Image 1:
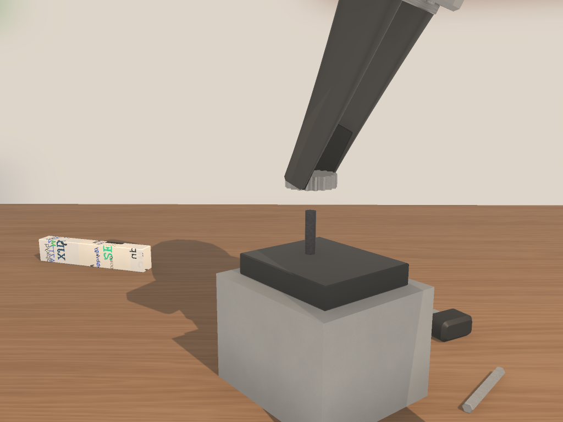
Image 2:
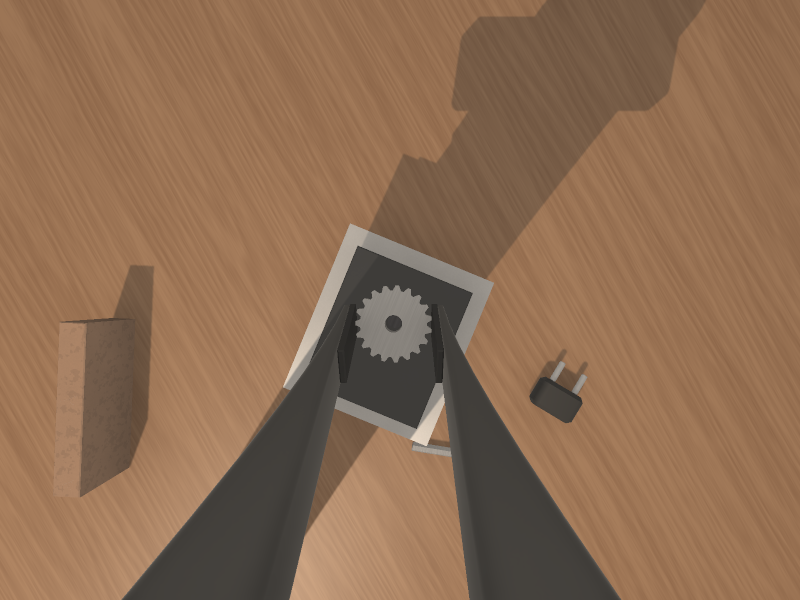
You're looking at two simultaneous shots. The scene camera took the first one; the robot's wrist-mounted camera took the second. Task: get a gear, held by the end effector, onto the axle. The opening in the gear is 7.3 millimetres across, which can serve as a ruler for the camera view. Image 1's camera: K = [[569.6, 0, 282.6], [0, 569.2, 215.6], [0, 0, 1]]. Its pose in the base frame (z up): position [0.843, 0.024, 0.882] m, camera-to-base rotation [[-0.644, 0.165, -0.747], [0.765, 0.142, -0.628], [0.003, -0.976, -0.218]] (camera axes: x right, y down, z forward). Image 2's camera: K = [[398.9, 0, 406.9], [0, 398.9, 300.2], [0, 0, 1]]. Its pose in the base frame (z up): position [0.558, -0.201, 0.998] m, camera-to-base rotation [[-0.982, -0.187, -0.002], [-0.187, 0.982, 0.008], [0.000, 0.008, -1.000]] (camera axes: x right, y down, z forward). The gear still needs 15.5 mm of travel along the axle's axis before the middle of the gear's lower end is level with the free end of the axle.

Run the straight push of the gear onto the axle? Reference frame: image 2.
Yes. It's lined up and straight, so guide it straight on.
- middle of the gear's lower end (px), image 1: (311, 186)
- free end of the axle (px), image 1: (310, 210)
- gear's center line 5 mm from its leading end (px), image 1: (311, 178)
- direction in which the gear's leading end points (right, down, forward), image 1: [0.00, 0.98, 0.22]
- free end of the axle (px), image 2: (395, 320)
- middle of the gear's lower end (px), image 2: (394, 322)
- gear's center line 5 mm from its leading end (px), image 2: (393, 323)
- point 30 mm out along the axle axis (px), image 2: (392, 324)
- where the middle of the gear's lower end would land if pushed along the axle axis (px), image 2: (395, 320)
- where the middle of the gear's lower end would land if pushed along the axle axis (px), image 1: (310, 210)

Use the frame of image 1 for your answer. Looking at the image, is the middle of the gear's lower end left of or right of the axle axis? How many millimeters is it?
0 mm
